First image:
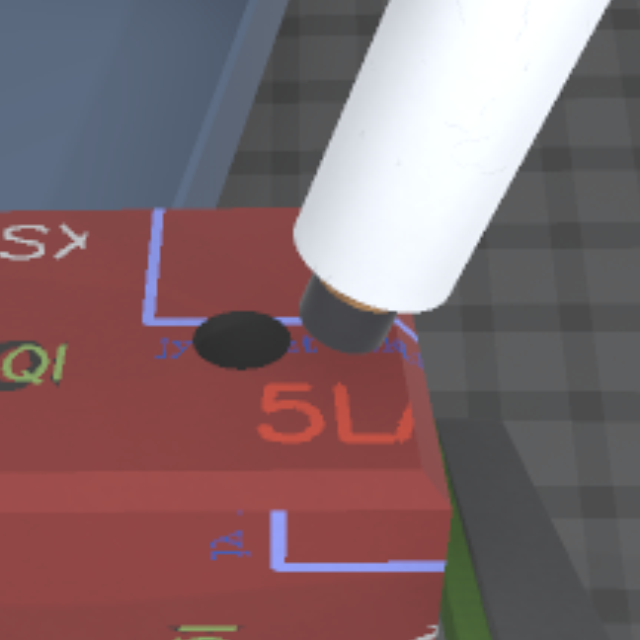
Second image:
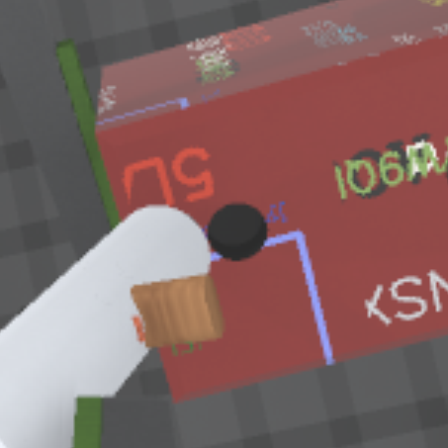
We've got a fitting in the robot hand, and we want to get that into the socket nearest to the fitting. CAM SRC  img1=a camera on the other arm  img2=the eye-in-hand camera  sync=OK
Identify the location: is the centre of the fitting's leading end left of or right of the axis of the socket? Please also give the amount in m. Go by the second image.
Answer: 0.0078 m left
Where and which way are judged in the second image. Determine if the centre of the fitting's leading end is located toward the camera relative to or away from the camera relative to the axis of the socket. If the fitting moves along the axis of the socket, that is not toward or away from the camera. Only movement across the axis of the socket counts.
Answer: toward
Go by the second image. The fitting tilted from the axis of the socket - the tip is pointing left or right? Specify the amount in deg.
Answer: 18.3° right
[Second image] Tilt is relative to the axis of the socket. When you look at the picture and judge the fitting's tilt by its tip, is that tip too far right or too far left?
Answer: The tip is too far right.
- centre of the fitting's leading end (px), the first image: (340, 323)
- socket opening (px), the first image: (241, 339)
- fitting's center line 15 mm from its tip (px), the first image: (416, 166)
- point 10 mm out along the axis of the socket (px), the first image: (240, 233)
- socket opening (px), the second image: (237, 232)
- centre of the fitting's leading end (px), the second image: (177, 237)
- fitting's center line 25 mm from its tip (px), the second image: (113, 304)
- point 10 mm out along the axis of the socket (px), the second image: (244, 255)
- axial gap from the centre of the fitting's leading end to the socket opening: 0.0032 m
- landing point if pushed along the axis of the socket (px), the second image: (176, 230)
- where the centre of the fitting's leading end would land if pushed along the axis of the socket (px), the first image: (339, 356)
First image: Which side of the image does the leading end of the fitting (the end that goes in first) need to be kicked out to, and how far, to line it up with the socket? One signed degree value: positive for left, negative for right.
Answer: -18.3°
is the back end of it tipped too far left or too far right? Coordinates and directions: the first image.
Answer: right
